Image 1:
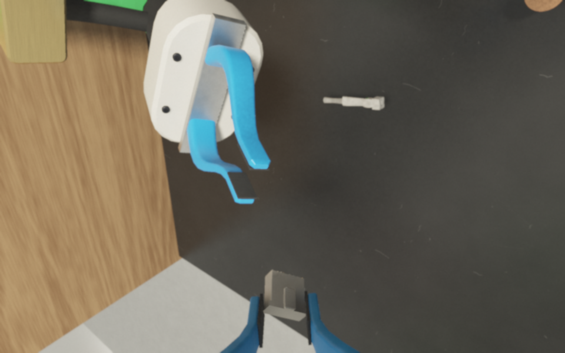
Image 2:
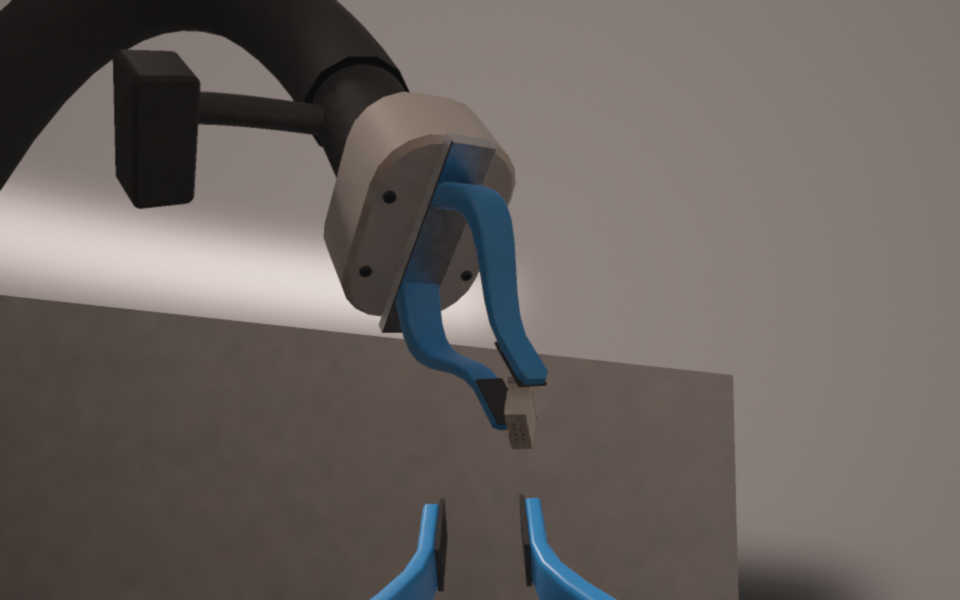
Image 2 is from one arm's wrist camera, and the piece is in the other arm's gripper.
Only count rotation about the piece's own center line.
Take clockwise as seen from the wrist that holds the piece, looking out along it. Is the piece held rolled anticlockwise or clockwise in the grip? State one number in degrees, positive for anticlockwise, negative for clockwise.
-30

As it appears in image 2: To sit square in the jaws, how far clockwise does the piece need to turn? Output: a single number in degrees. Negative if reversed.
30

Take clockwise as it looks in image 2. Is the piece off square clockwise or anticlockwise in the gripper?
anticlockwise
